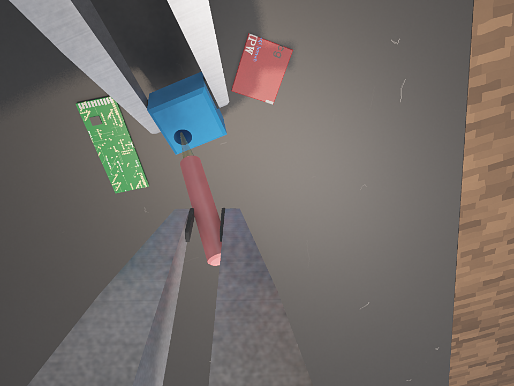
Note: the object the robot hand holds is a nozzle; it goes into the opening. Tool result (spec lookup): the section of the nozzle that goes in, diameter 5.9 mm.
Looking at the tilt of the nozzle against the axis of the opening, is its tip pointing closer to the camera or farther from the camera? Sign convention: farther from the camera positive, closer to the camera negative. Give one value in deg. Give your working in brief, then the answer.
Tip at (181, 133)
50 mm back along its center line: (206, 215)
If it were straight, that would be at (183, 200)
The difference has a component of 20.5 px farther from the camera
At about 1.77 px/mm, that's 20.5 / 1.77 = 11.6 mm
Its rear end leans asin(11.6 / 50) = 13° that way, so its tip points closer to the camera
So: -13
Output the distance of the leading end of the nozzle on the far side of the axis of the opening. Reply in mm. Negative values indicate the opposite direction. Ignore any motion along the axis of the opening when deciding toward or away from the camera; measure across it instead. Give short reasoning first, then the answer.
Tip at (181, 133), opening at (183, 137)
Gap along the axis ≈ 6.1 mm
Pushed straight in, it lands at (181, 126)
Its miss has a component of 10.3 px closer to the camera
Scale that way ≈ 1.67 px/mm
Offset = 10.3 / 1.67 = 6.2 mm
So: -6.2
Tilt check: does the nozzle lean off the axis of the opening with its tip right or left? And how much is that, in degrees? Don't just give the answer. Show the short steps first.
Tip at (181, 133)
50 mm back along its center line: (206, 215)
If it were straight, that would be at (183, 200)
The difference has a component of 23.1 px right
At about 2.48 px/mm, that's 23.1 / 2.48 = 9.3 mm
Its rear end leans asin(9.3 / 50) = 11° that way, so its tip points left
So: 11° left
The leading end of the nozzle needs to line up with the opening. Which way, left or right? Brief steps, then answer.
Tip at (181, 133), opening at (183, 137)
Gap along the axis ≈ 6.1 mm
Pushed straight in, it lands at (181, 126)
Its miss has a component of 1.5 px left
Scale that way ≈ 1.96 px/mm
Offset = 1.5 / 1.96 = 0.8 mm
So: right
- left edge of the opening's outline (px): (173, 137)
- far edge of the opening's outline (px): (183, 144)
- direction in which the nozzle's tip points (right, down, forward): [-0.33, -0.79, 0.51]
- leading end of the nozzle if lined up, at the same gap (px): (183, 143)
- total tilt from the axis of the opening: 17°
